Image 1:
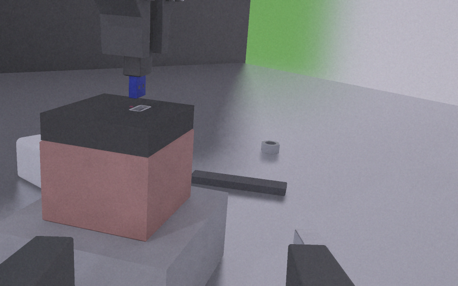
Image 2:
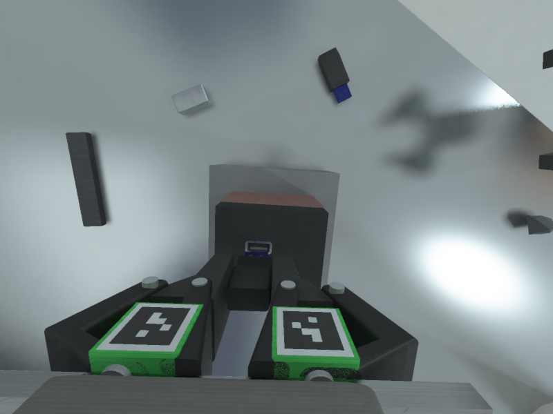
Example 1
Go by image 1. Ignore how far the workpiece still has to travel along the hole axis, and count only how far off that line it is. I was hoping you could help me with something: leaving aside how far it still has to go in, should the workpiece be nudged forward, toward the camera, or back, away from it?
forward
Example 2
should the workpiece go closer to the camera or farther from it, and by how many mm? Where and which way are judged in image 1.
closer to the camera, 1.3 mm
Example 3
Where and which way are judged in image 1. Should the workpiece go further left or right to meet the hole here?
right
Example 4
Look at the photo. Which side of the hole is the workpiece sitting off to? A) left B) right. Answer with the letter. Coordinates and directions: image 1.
A
